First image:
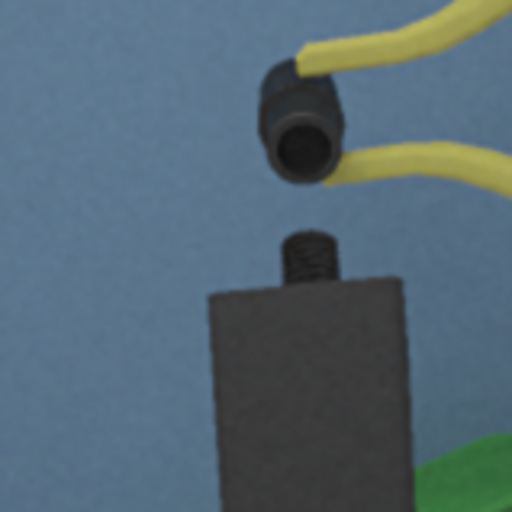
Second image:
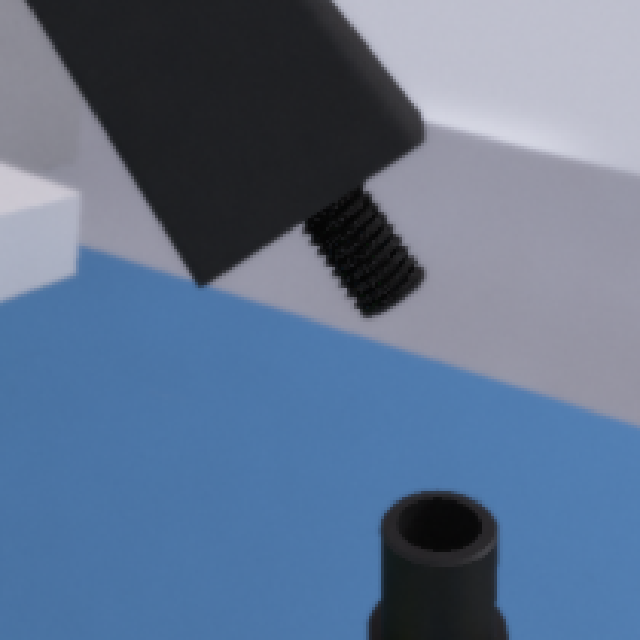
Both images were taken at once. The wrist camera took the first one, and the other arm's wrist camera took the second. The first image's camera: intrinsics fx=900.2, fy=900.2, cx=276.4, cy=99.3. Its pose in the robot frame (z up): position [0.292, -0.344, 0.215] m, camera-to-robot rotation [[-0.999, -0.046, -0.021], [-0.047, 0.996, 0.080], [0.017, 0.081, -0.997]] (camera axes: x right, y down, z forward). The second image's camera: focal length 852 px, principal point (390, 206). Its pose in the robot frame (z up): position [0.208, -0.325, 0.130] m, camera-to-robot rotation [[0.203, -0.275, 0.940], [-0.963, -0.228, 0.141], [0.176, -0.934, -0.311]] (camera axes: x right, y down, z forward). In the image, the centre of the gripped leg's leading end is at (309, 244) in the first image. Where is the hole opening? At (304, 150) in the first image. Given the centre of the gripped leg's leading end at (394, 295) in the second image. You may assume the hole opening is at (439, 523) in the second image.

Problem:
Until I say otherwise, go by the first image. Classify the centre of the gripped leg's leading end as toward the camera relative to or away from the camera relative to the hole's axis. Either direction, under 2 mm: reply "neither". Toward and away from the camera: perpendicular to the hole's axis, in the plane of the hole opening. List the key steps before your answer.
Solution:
The first image: tip at (309, 244), hole at (304, 150)
The second image: tip at (394, 295), hole at (439, 523)
Let g be the gap along the axis, d the offset away from the first image's camera, and s the offset to the right in the first image
s ≈ -0.7 mm
In the first image it looks 12.6 mm out along the axis: 0.31 g + 0.95 d + 0.01 s = 12.6
In the second image it looks 20.9 mm out along the axis: 0.8 g - 0.01 d - 0.6 s = 20.9
Solving: g = 25.7 mm, d = 4.9 mm
Final answer: Away
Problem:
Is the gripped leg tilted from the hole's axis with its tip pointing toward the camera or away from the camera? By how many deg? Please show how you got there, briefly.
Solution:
Tip at (309, 244)
30 mm back along its center line: (321, 472)
If it were straight, that would be at (321, 365)
The difference has a component of 136.0 px away from the camera
At about 8.11 px/mm, that's 136.0 / 8.11 = 16.8 mm
Its back end leans asin(16.8 / 30) = 34° that way, so its tip points toward the camera
Final answer: Toward, 34 deg
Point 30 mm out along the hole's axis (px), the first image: (312, 223)
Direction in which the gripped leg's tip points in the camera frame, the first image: [-0.02, -0.76, 0.65]
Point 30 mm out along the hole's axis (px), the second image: (444, 255)
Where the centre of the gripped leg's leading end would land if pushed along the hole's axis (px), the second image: (393, 518)
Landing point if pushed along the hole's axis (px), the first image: (302, 178)
